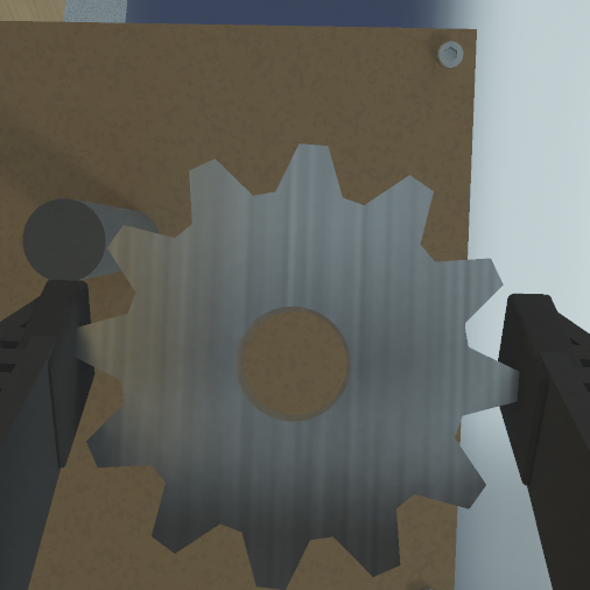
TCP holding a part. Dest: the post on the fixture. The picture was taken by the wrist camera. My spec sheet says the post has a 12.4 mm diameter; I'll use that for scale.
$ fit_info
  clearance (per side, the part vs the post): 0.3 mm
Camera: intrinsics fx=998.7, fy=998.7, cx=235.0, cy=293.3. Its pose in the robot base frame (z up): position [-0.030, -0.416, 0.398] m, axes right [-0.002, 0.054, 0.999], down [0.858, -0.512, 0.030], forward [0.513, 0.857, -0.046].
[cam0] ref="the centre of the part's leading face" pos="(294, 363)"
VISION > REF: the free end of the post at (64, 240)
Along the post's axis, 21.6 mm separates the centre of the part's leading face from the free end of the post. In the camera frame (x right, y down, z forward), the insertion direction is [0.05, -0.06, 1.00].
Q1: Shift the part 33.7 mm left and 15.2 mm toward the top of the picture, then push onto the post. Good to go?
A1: Not yet. Swing the part's back end 7 degrees toward the bottom of the picture, pivoting on its leading end. Then make that move, and push it straight on.

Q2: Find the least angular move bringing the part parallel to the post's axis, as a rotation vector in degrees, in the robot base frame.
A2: [-2, 1, 7]

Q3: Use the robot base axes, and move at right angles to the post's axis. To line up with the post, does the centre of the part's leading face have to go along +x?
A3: no

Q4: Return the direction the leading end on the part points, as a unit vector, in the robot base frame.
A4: [0.57, 0.82, 0.03]

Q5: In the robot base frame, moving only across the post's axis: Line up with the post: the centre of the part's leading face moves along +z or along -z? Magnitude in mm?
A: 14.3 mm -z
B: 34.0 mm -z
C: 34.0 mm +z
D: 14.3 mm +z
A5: B

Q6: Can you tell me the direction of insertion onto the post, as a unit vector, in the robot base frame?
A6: [0.46, 0.89, 0.00]

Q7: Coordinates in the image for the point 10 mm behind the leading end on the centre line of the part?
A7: (293, 363)

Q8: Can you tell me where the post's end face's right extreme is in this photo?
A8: (105, 240)

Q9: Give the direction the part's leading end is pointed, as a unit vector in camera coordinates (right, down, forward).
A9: [0.08, 0.06, 0.99]

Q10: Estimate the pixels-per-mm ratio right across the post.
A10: 6.7

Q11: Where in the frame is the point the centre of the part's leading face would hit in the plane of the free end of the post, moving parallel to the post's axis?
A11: (292, 344)

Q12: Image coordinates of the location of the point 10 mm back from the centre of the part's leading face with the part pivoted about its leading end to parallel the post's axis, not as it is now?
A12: (295, 374)
